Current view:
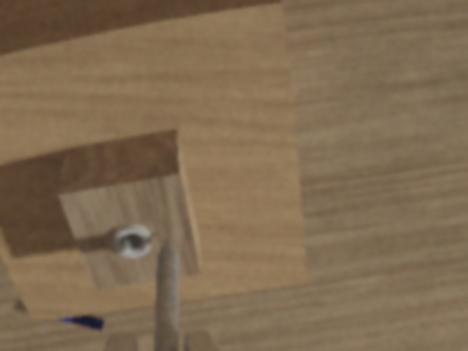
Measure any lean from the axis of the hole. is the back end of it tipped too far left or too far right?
left
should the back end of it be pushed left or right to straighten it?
right
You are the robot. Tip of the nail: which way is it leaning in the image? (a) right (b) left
a
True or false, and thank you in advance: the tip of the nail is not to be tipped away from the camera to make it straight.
True
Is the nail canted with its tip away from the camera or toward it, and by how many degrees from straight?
Tip away from the camera, 5°
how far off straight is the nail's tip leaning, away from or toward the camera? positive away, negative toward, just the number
+5°
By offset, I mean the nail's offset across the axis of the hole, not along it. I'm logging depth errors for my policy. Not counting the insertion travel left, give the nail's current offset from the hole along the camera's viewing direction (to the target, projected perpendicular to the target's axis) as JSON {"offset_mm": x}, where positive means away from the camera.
{"offset_mm": -2}
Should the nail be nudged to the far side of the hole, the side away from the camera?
Yes
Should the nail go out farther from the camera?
Yes
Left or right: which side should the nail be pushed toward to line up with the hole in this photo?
left
